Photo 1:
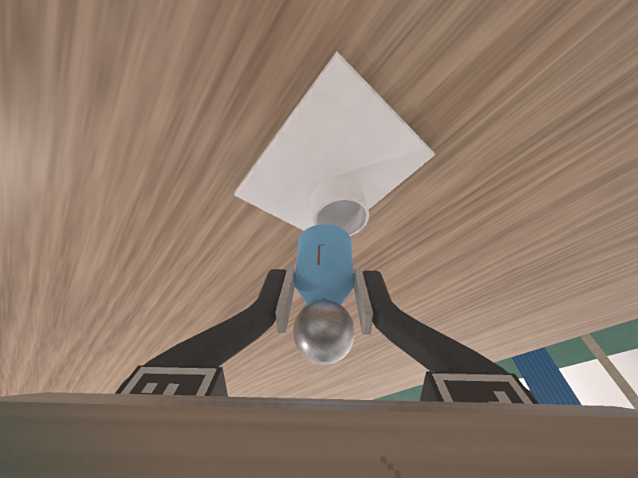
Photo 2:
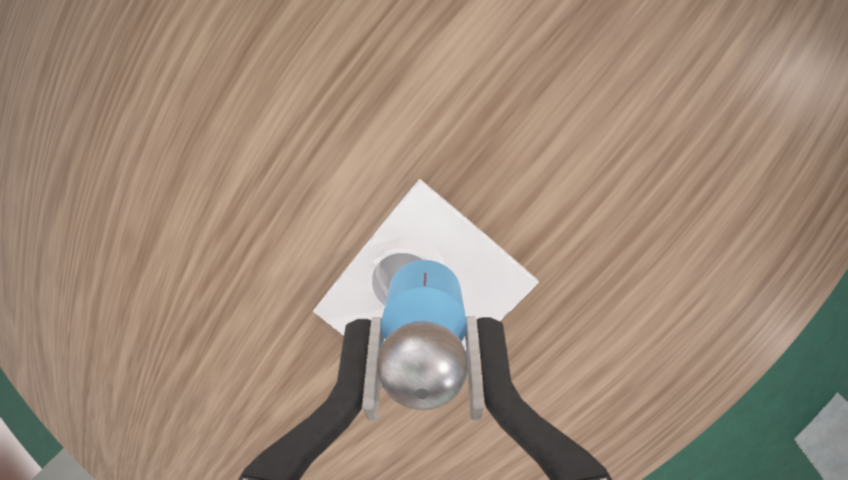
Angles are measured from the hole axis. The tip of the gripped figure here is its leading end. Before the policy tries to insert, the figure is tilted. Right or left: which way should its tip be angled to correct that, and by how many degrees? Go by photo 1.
Left, 6 degrees

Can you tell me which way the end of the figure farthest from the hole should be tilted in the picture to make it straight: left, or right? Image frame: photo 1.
Right

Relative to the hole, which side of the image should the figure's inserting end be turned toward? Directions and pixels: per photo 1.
Left

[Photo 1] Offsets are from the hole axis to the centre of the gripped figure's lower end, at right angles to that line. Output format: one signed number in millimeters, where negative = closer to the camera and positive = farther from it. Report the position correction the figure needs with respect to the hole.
-0.7

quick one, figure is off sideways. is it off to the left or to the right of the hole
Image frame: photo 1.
to the left
